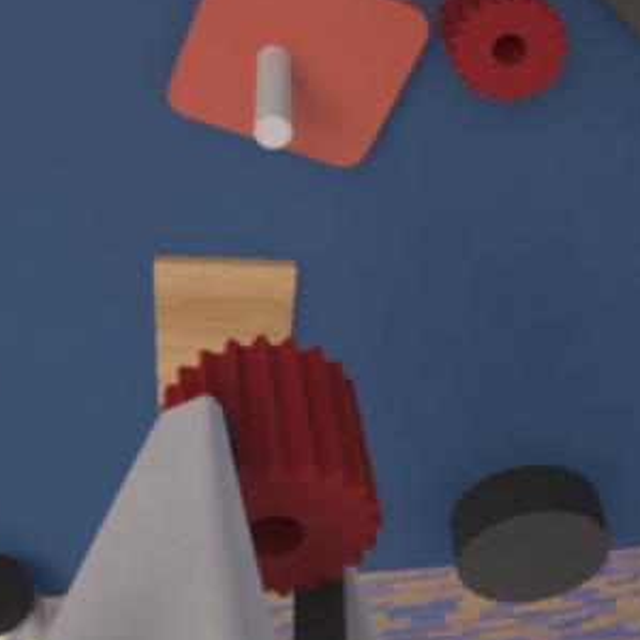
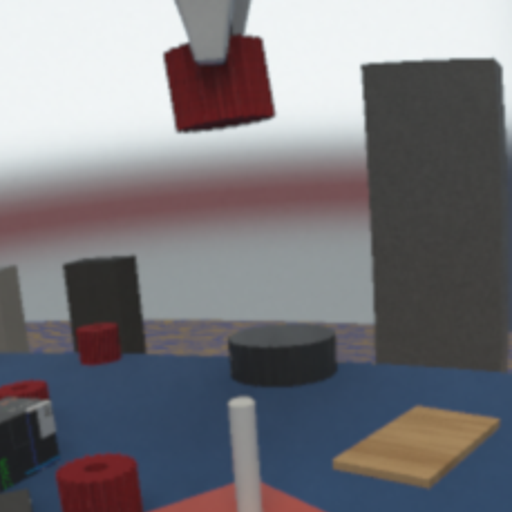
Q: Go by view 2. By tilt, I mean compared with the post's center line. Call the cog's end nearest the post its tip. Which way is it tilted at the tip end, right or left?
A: right
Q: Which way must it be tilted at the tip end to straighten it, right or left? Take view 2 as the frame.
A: left
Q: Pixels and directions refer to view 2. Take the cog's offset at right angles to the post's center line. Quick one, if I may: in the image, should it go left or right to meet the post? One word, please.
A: left
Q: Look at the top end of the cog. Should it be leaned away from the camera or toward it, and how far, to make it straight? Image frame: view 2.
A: Toward the camera, 3 degrees
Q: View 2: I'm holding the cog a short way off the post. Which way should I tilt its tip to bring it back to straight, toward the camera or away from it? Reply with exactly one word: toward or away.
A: away
